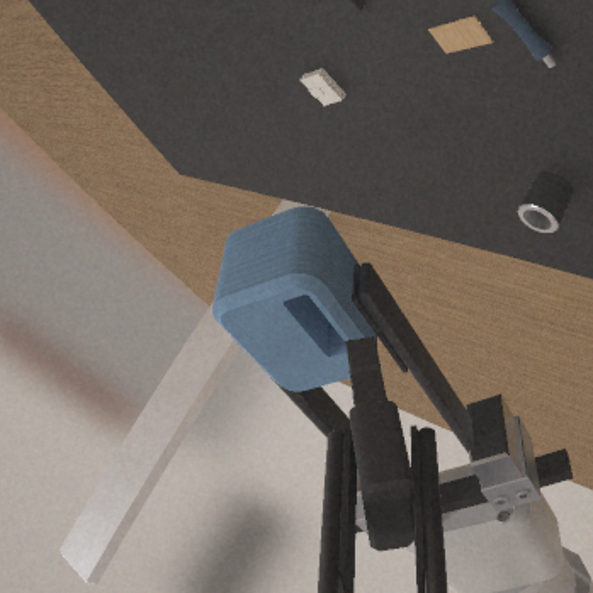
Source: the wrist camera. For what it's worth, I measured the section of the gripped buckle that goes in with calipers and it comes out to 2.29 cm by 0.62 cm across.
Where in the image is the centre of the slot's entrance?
(318, 327)

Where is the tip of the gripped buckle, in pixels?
(363, 370)

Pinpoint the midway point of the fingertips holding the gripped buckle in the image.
(382, 448)

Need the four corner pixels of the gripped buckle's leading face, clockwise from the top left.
(345, 340), (374, 336), (379, 397), (353, 400)

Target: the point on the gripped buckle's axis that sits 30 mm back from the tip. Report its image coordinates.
(384, 486)

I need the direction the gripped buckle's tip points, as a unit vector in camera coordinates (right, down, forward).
[-0.17, -0.66, 0.73]

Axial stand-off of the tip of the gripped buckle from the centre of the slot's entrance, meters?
0.015 m

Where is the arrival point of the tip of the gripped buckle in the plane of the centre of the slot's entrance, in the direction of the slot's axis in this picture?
(362, 317)

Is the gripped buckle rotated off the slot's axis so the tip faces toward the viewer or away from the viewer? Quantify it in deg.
away, 6°

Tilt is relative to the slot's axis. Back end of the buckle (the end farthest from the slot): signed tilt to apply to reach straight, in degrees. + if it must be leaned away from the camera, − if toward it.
6°

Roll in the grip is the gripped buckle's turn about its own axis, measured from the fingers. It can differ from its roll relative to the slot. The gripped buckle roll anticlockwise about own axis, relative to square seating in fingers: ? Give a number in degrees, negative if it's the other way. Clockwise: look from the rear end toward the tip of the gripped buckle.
0

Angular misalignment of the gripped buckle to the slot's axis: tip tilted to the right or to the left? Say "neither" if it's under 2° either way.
left

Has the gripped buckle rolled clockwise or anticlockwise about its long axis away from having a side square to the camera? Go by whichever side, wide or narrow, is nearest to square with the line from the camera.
clockwise

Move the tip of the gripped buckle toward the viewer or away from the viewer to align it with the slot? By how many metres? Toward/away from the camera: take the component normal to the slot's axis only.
away, 0.004 m

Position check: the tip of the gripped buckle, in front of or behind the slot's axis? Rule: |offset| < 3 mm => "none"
in front

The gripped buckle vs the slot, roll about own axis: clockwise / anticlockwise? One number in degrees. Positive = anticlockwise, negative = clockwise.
-21
